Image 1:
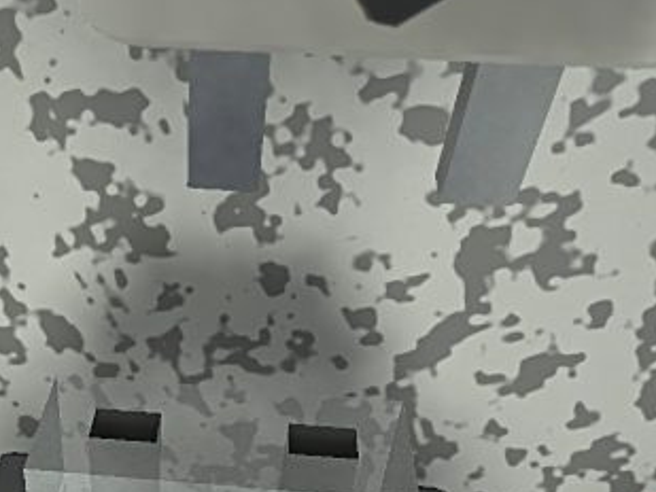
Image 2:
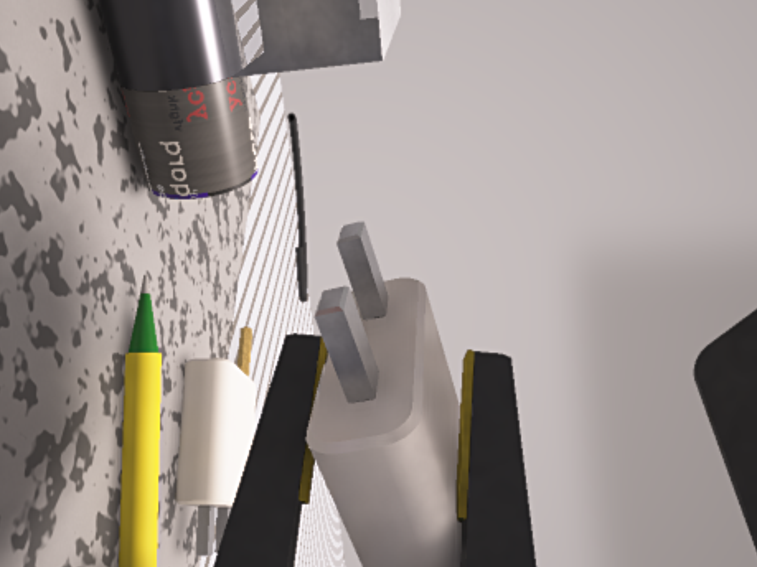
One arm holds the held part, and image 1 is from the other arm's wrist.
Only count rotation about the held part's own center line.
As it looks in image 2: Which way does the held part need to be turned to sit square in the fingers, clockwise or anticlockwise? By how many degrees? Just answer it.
0 degrees
